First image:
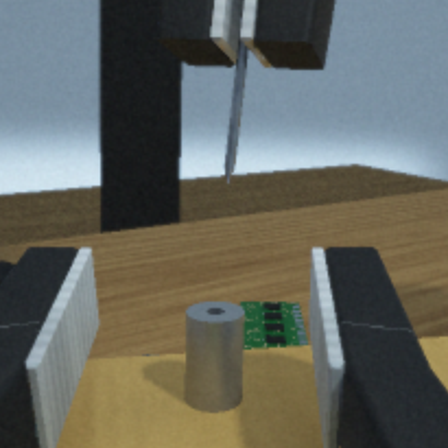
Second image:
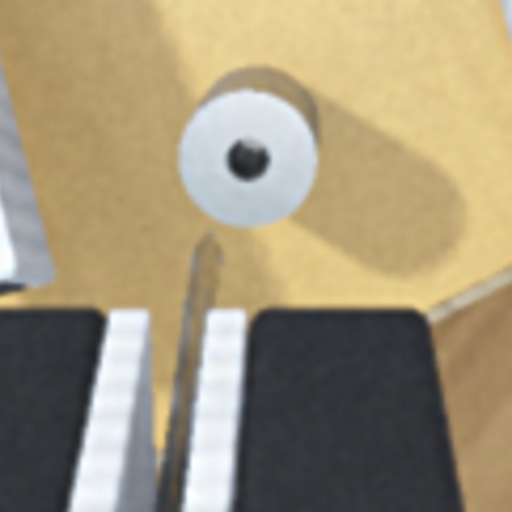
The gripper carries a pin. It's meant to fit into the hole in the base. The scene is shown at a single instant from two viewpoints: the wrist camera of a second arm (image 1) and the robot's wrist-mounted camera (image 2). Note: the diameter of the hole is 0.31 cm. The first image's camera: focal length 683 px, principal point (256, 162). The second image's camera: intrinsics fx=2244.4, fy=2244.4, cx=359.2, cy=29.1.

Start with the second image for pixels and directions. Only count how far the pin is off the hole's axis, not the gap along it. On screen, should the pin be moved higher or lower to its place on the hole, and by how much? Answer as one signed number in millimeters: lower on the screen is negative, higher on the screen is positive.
+1.0 mm
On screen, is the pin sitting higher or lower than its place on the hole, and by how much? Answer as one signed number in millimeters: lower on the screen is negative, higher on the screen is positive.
-1.0 mm
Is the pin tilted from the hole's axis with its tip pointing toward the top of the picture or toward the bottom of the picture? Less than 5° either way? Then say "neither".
Up
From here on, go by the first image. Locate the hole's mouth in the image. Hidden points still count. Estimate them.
(215, 311)
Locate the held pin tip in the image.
(227, 183)
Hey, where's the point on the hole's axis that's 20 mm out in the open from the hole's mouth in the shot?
(218, 193)
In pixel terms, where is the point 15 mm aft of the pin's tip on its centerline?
(237, 94)
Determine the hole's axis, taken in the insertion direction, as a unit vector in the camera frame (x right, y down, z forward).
[-0.03, 0.99, 0.14]
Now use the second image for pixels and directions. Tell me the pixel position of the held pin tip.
(210, 232)
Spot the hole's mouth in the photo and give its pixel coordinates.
(247, 159)
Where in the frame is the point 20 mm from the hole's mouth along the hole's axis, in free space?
(232, 211)
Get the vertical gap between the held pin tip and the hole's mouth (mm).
21.5
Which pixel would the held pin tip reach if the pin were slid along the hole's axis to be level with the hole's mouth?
(229, 173)
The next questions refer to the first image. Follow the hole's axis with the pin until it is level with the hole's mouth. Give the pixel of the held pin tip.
(224, 310)
